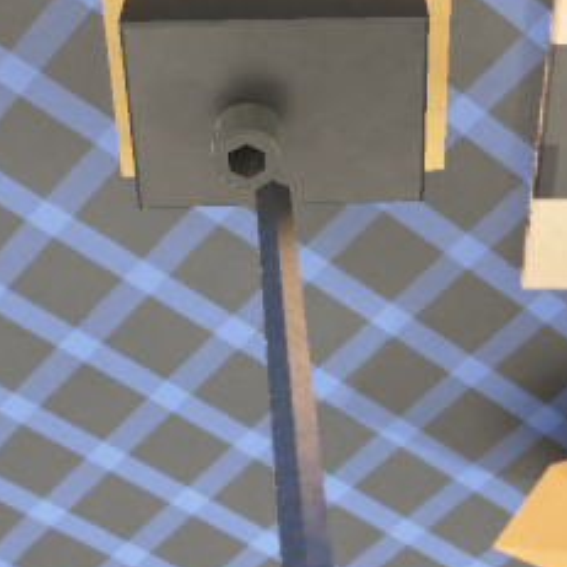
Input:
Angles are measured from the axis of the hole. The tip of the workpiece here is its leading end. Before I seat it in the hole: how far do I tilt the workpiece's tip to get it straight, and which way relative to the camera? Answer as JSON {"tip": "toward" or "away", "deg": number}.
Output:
{"tip": "toward", "deg": 5}

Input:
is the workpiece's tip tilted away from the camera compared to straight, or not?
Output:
yes

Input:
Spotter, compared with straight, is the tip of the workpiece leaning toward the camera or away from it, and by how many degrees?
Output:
Away from the camera, 5°

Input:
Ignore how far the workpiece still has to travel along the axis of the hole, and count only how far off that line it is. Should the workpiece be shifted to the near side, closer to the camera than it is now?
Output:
No

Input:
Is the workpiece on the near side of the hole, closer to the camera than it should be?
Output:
Yes

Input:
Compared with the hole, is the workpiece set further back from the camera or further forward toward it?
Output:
Further forward

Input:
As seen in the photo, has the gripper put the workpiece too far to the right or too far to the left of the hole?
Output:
It has put it too far to the right.

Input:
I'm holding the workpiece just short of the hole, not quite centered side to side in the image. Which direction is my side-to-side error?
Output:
Rightward.

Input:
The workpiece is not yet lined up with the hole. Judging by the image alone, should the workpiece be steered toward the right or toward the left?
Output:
Toward the left

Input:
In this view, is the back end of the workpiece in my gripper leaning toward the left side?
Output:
No
